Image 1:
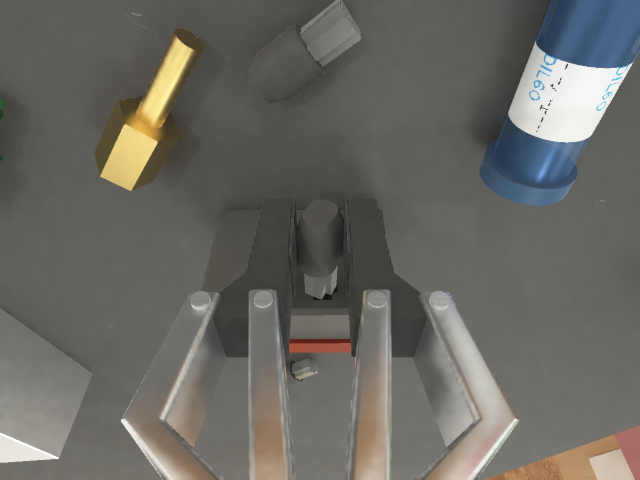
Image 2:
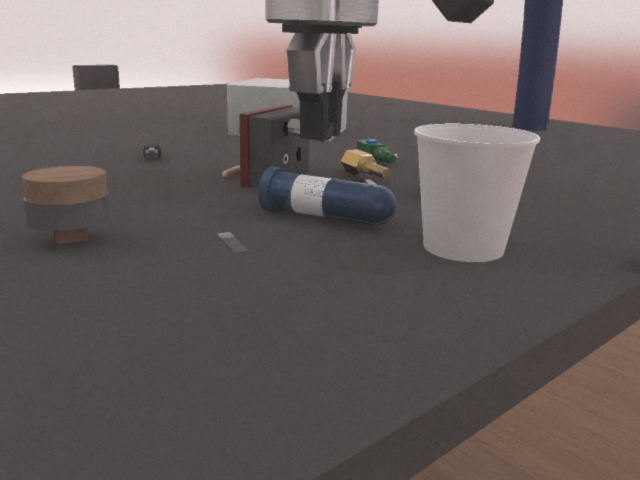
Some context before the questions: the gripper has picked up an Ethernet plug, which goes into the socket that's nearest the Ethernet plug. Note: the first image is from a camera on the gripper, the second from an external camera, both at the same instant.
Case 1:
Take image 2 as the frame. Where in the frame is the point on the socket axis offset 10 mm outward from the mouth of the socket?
(296, 129)

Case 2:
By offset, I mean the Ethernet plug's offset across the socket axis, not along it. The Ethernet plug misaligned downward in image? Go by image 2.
No

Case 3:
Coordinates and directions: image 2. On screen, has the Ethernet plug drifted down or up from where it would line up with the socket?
Up

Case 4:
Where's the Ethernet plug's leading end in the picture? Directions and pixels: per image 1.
(320, 285)

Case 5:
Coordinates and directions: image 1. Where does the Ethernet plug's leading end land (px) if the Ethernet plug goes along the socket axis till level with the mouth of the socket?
(320, 290)

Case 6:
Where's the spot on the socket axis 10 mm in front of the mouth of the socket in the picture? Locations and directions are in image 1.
(322, 270)

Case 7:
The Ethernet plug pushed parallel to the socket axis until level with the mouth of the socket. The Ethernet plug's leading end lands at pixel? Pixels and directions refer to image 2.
(286, 126)

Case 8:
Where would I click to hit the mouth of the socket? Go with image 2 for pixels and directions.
(286, 128)

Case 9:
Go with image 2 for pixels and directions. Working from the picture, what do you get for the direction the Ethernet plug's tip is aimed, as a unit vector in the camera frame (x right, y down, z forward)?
[-0.90, -0.17, 0.39]

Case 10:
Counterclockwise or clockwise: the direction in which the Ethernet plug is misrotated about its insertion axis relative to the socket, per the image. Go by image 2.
clockwise

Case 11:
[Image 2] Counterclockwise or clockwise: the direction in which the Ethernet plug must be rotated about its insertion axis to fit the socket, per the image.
counterclockwise

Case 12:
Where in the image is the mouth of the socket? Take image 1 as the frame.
(322, 286)

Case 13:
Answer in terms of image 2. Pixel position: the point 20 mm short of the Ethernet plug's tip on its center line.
(312, 129)

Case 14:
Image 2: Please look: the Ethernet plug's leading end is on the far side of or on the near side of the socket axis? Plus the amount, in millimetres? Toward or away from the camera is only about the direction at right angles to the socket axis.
0 mm

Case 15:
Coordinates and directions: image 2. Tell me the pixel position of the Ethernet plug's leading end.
(290, 126)

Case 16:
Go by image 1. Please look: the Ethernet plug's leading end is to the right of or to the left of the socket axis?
left
